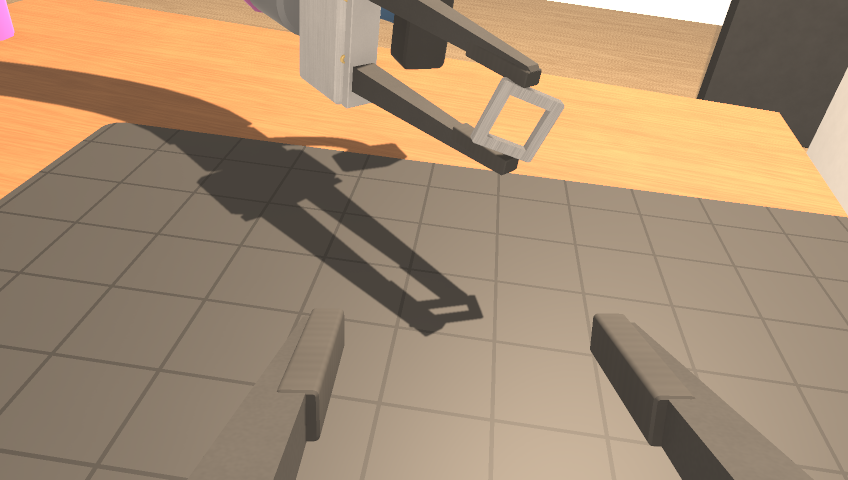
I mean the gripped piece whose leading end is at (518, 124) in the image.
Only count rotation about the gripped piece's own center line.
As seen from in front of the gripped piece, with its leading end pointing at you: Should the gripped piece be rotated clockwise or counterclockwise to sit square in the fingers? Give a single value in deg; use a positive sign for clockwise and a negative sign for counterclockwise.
-18
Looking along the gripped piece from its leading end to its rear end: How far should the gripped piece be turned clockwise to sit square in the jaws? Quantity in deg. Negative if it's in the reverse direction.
-18
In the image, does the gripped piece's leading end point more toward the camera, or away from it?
toward
